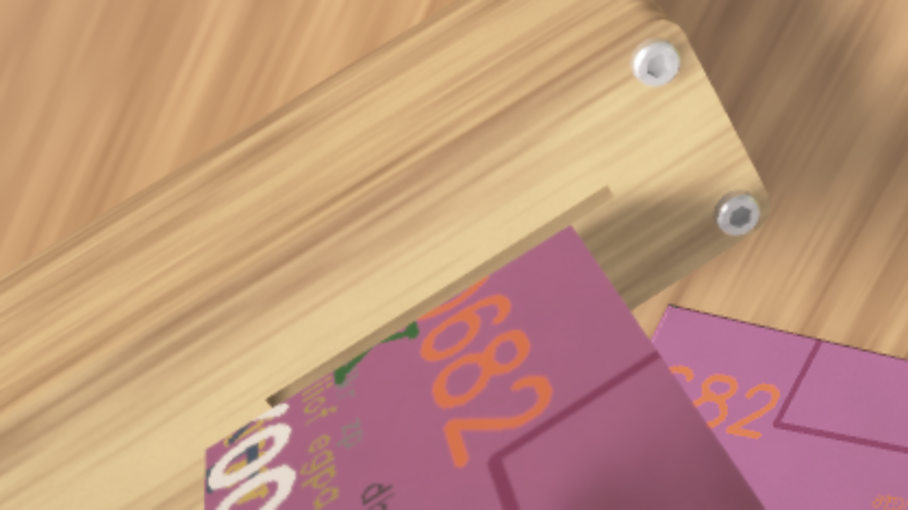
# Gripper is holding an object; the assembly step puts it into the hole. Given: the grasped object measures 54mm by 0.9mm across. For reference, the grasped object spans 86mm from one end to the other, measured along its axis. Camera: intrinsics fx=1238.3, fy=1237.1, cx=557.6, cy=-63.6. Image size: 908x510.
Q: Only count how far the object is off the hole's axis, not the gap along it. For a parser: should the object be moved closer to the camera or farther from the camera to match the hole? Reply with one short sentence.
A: It should be moved farther from the camera.

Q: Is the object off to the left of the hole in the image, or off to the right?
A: It's off to the left.

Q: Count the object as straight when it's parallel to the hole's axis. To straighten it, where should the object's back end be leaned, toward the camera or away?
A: It should be leaned away from the camera.

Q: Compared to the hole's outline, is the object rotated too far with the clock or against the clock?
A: with

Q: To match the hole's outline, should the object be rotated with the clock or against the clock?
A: against
